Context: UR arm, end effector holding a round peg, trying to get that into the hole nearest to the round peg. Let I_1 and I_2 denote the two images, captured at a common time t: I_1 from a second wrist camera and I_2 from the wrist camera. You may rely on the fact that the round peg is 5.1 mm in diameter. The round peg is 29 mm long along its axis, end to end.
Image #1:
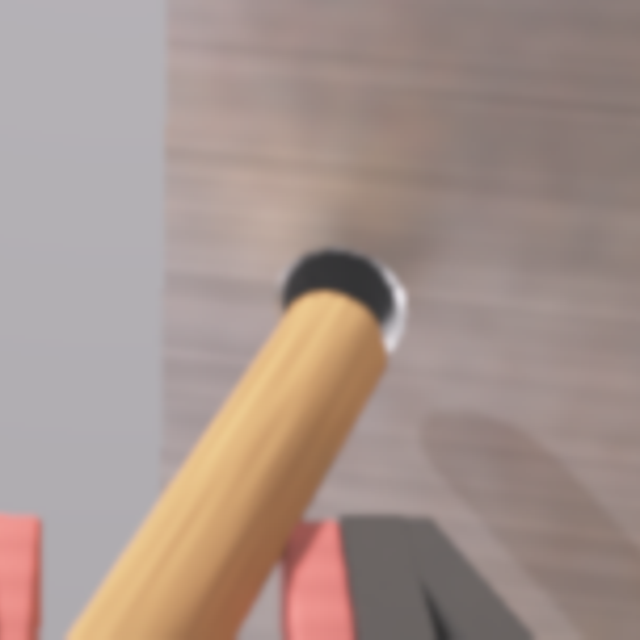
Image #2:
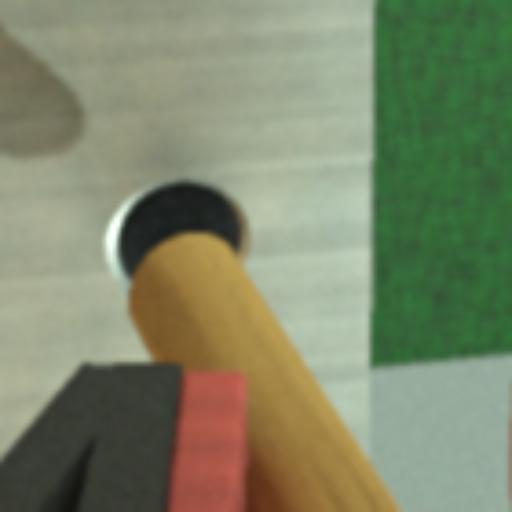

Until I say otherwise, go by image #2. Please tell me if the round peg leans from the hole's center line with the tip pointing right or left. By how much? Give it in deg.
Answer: 13.3° left
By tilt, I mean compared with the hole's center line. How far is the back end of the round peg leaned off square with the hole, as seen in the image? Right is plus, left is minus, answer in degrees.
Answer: 13.3°
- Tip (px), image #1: (335, 344)
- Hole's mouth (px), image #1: (338, 307)
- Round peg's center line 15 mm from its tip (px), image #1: (218, 533)
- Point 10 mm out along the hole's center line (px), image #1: (320, 426)
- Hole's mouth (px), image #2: (179, 244)
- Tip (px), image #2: (184, 289)
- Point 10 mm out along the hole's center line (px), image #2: (202, 386)
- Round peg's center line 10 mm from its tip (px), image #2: (267, 430)
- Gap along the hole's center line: 3.4 mm
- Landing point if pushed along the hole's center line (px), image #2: (177, 245)
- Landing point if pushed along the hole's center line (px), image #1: (340, 307)
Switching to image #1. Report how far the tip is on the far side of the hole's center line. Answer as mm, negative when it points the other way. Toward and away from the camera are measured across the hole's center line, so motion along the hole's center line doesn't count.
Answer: 0.0
